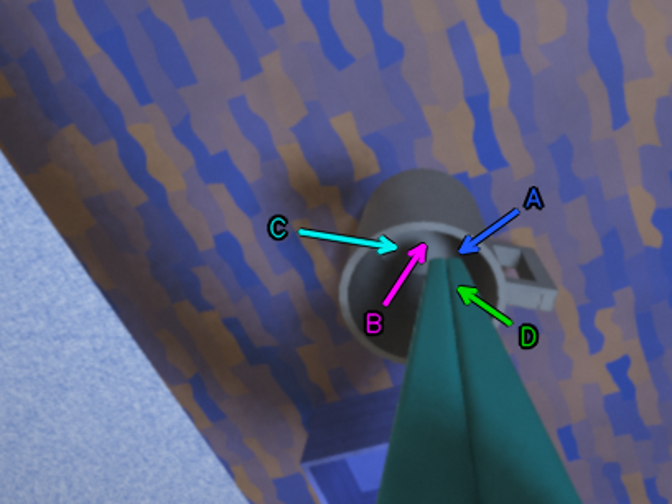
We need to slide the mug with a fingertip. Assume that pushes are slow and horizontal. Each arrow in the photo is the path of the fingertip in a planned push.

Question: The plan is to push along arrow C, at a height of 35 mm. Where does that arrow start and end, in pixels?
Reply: From (300, 231) to (393, 247)

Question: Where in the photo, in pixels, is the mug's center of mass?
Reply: (433, 251)

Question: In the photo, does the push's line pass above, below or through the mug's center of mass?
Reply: Through it

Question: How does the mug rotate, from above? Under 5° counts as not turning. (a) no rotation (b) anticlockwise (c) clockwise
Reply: a
